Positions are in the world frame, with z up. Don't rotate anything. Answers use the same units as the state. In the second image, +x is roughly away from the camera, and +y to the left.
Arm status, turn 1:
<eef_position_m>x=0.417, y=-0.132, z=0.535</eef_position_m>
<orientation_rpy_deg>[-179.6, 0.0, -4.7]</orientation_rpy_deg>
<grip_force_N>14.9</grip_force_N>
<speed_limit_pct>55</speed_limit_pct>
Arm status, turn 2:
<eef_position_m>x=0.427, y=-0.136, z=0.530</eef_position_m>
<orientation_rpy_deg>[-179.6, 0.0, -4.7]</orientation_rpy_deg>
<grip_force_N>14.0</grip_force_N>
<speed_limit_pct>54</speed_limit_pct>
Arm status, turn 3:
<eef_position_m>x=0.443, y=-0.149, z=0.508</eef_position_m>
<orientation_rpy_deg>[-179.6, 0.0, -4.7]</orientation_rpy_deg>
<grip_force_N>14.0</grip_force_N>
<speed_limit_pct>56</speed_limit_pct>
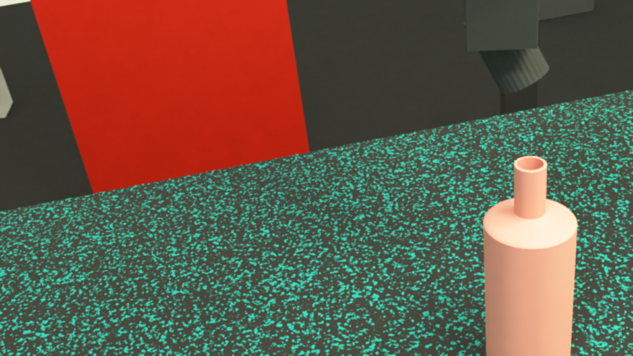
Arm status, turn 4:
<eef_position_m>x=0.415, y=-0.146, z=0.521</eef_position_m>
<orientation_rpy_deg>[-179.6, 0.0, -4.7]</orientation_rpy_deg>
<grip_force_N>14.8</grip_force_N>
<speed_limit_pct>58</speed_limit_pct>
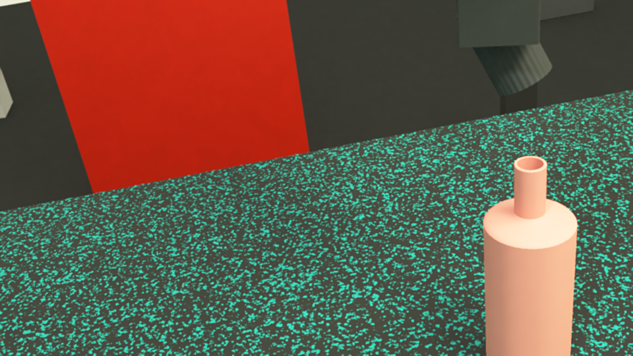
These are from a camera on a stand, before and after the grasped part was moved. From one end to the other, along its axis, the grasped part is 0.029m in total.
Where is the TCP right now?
x=0.415, y=-0.146, z=0.521
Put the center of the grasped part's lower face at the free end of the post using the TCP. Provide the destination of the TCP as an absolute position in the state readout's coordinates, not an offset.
x=0.418, y=-0.149, z=0.488
